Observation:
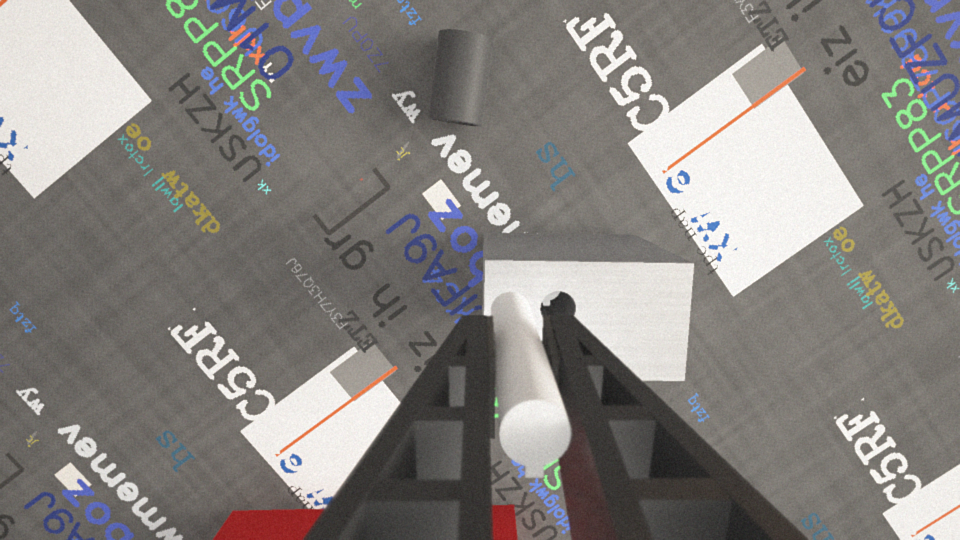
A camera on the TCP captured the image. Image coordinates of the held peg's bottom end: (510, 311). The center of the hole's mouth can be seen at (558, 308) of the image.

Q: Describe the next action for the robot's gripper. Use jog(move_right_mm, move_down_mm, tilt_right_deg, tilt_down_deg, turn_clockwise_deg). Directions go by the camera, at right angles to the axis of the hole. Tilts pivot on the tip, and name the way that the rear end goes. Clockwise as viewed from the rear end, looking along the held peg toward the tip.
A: jog(12.5, 3.5, 0, 0, 1)
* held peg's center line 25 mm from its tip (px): (517, 345)
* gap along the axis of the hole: 0.0163 m
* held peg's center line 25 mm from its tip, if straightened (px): (517, 345)
